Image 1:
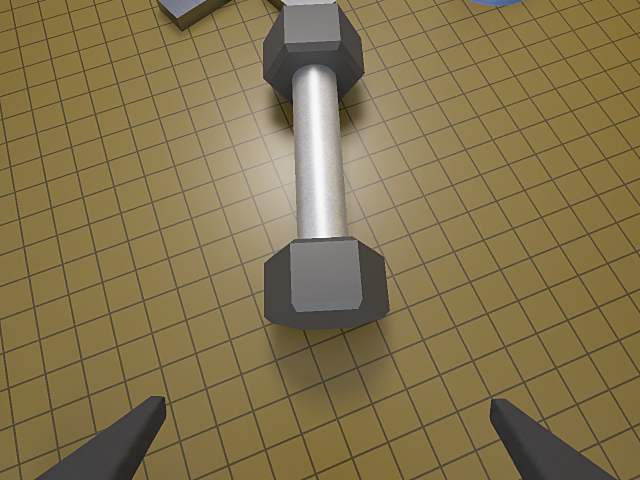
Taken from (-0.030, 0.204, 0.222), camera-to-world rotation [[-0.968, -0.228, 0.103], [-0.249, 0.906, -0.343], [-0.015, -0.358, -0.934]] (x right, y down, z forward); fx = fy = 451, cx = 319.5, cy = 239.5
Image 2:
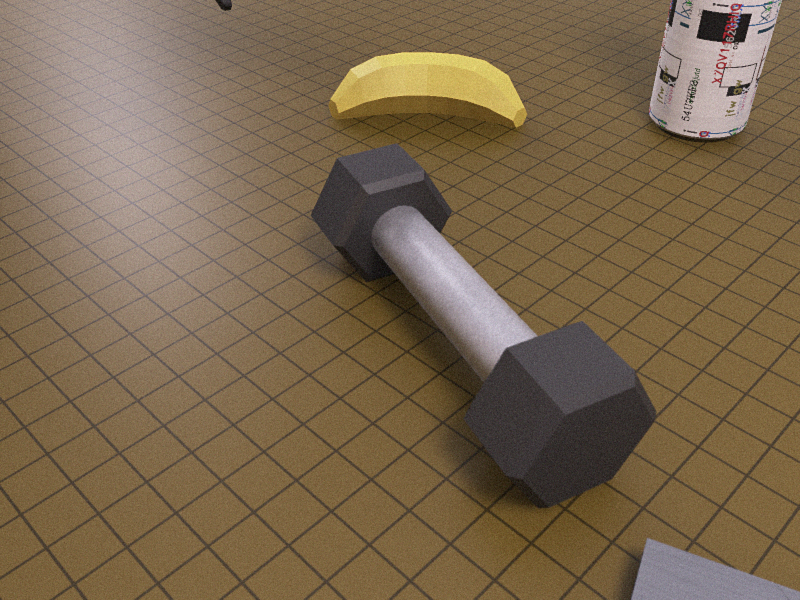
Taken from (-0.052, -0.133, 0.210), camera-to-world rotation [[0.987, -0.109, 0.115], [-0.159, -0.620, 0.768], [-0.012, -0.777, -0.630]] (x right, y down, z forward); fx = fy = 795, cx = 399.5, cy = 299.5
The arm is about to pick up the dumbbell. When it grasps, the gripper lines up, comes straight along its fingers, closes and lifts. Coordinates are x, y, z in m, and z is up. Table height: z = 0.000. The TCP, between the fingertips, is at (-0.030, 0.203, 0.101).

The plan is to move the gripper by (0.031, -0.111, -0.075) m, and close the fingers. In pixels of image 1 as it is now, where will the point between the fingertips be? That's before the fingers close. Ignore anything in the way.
(321, 161)

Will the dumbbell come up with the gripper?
Yes
